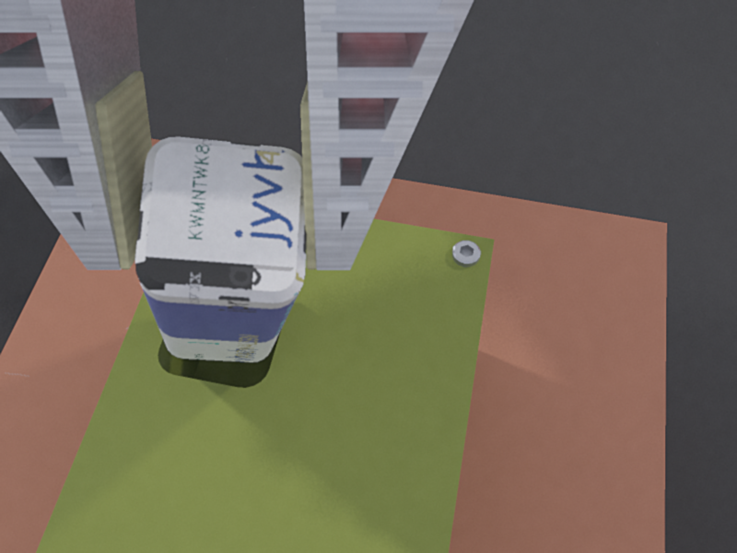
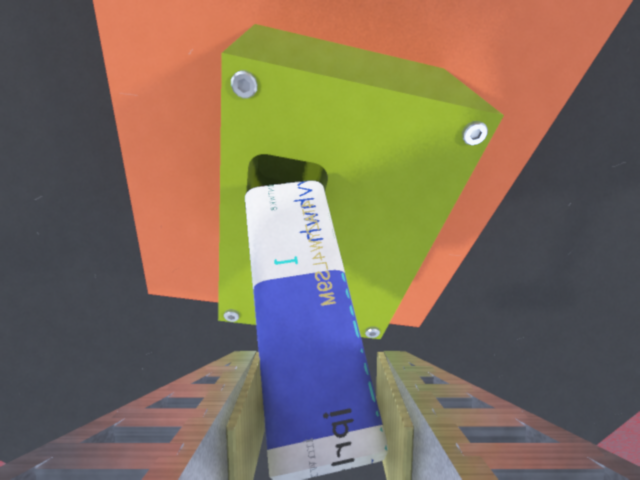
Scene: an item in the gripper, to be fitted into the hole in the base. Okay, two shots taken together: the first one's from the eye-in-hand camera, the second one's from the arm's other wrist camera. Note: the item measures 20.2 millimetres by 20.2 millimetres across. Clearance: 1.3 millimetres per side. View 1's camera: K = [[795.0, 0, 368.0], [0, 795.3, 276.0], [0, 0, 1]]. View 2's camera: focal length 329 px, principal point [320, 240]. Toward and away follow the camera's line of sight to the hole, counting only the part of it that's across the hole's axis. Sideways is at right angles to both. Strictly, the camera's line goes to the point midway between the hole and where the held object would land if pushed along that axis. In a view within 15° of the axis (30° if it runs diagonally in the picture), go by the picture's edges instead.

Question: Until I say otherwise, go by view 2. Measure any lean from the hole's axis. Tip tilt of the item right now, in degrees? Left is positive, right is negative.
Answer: +13°
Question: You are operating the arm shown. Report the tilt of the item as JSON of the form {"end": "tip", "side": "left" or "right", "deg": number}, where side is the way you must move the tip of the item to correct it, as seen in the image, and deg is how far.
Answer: {"end": "tip", "side": "right", "deg": 13}
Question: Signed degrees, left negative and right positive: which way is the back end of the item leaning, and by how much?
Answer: +13°
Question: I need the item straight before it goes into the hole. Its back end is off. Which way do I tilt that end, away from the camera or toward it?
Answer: Toward the camera.
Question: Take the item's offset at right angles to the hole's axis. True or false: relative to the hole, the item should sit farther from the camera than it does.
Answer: True
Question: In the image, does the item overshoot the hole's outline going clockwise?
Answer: No.
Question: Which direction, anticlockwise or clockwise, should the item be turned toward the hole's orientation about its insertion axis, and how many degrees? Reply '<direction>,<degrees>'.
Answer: clockwise,12
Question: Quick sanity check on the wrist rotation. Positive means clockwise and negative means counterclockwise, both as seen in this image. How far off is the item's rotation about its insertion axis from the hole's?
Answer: -12°
